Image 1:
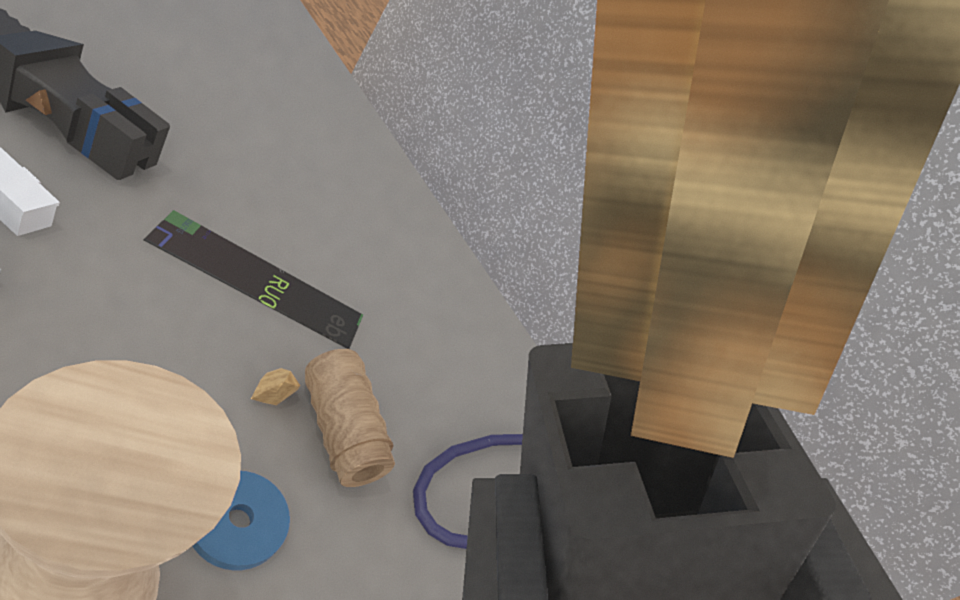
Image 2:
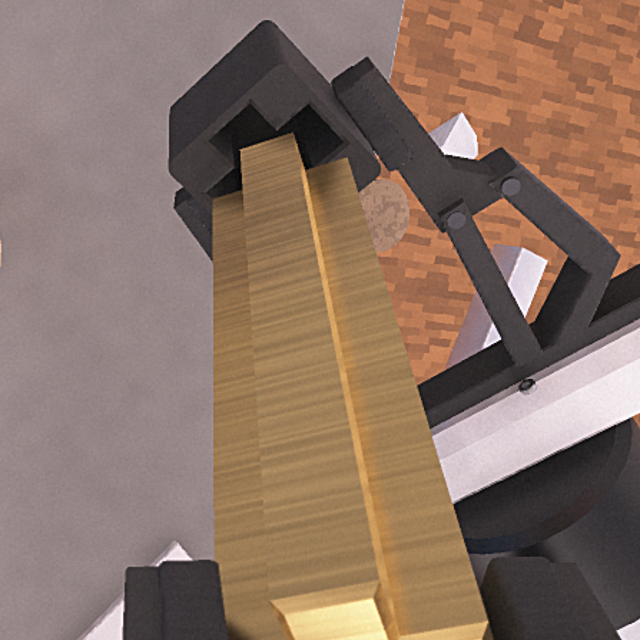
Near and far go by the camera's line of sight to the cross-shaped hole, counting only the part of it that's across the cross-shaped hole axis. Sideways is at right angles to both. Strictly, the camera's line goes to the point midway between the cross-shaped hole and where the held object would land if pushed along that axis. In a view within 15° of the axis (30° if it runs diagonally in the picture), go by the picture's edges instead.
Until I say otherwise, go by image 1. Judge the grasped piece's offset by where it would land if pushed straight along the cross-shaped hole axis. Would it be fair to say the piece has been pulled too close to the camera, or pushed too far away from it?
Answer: pulled
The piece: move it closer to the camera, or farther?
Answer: Farther
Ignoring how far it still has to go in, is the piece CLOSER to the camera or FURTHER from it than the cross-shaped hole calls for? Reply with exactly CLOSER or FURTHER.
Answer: CLOSER
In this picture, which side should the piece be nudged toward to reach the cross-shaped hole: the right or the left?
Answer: It should be nudged toward the left.
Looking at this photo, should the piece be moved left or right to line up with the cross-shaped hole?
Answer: It should be moved left.
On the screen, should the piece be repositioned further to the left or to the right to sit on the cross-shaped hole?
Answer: It should be repositioned further to the left.
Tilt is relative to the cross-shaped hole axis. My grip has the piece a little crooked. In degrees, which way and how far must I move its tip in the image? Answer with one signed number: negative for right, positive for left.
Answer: 2°
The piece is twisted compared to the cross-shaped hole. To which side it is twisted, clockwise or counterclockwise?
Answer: Clockwise
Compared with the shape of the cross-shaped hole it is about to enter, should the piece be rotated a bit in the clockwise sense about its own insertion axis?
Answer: No
